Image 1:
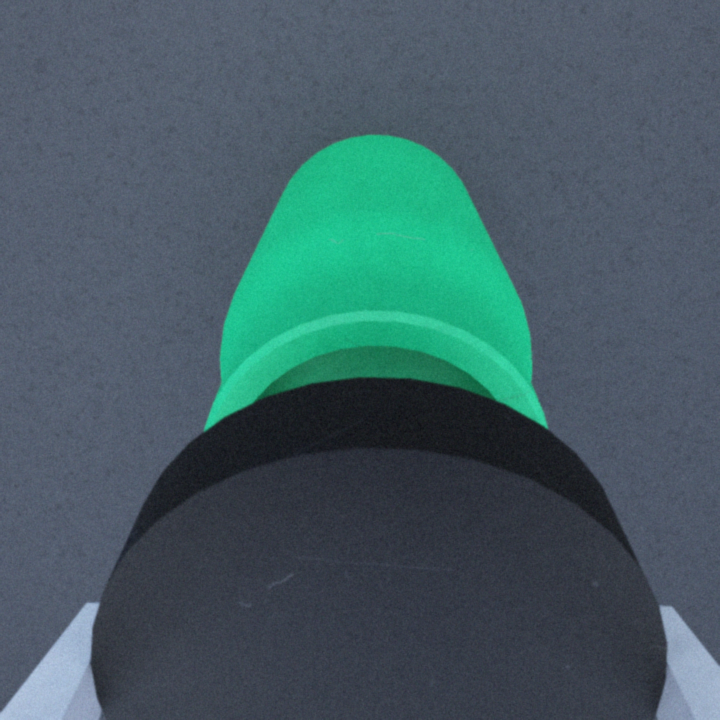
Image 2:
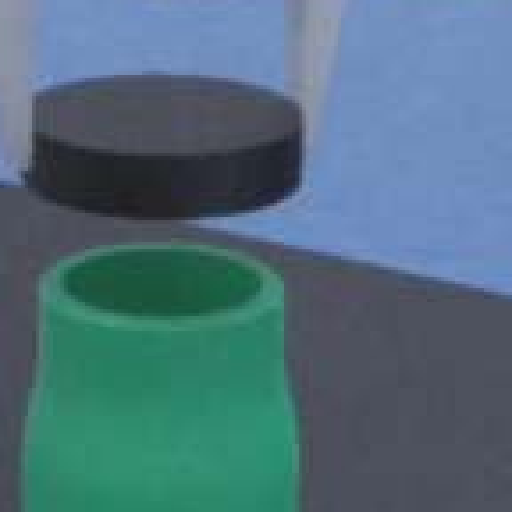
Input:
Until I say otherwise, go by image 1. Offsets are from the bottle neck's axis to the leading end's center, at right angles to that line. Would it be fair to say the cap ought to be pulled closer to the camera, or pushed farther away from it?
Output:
pulled
